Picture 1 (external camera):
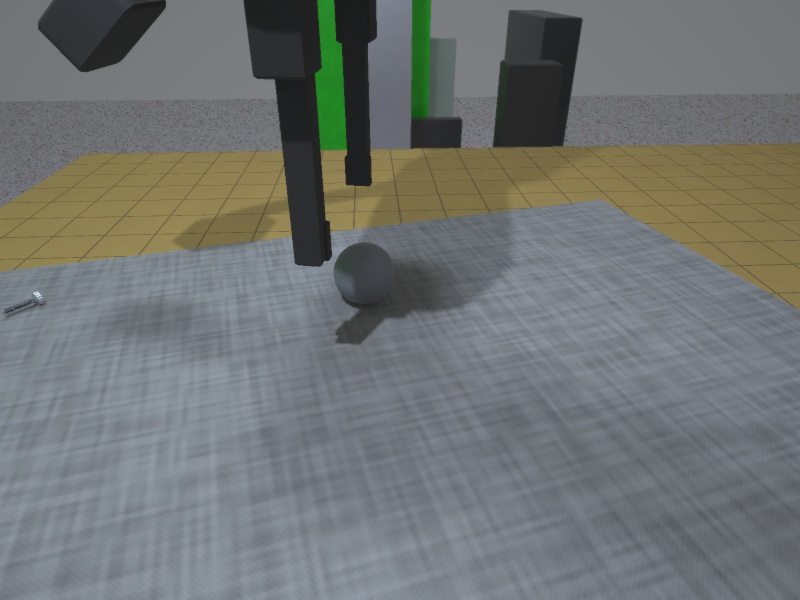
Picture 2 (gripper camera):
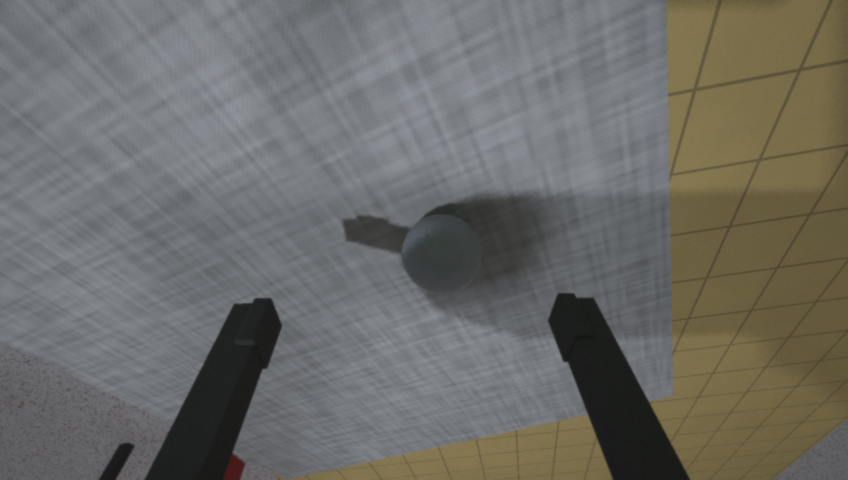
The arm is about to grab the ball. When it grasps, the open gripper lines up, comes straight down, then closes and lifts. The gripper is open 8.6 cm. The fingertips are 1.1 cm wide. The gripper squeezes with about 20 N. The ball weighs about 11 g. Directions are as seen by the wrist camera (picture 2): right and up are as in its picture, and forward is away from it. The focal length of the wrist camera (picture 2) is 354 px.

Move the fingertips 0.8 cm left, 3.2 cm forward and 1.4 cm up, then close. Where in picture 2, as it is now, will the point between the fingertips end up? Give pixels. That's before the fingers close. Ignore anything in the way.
(398, 258)

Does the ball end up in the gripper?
Yes.

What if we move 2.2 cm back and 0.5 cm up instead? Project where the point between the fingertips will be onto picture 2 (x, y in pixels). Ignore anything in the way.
(414, 308)
